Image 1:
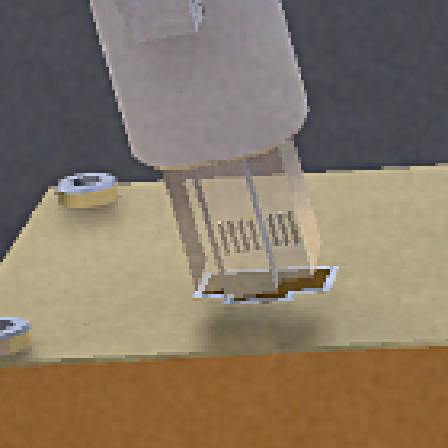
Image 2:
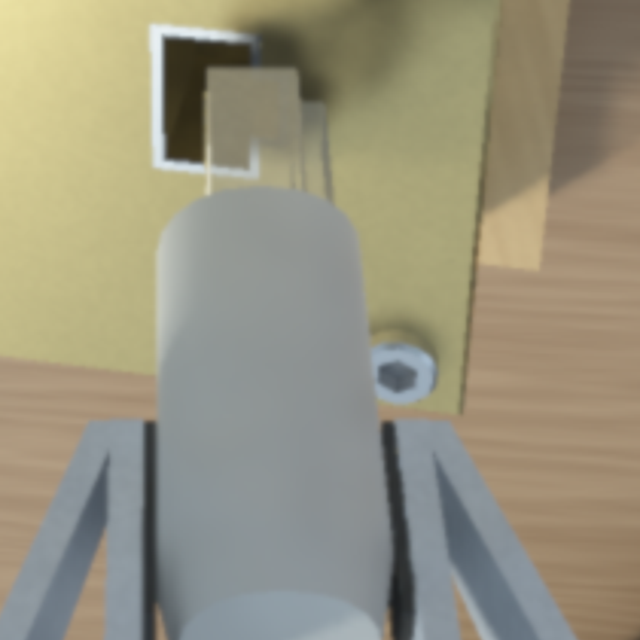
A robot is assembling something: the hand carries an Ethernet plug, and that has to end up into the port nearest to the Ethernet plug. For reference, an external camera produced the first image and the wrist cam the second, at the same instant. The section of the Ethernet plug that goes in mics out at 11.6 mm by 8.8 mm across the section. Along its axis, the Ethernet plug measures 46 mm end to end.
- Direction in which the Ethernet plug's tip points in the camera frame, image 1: [0.26, 0.90, 0.35]
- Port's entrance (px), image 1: (266, 282)
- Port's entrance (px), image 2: (206, 102)
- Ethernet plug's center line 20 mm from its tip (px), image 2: (260, 324)
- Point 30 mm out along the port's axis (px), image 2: (124, 366)

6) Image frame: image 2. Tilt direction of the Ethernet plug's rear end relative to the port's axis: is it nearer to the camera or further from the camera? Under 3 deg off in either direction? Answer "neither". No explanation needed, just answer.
Further

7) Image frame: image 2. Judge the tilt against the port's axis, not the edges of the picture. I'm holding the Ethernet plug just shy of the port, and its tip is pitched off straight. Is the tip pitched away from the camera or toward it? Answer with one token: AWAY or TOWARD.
TOWARD

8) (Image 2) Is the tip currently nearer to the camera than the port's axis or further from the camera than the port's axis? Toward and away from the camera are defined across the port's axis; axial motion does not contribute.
Nearer
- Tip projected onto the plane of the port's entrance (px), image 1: (262, 293)
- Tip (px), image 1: (259, 270)
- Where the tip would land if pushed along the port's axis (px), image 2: (254, 106)
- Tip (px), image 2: (249, 124)
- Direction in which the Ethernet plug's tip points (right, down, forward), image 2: [0.00, -0.62, 0.79]
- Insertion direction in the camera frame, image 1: [0.12, 0.97, 0.19]
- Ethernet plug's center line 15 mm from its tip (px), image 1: (221, 133)

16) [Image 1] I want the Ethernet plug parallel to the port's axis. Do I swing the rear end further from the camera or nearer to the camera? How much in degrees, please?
10 deg further

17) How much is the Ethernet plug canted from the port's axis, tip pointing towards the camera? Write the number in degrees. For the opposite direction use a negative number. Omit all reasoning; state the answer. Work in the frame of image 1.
-10
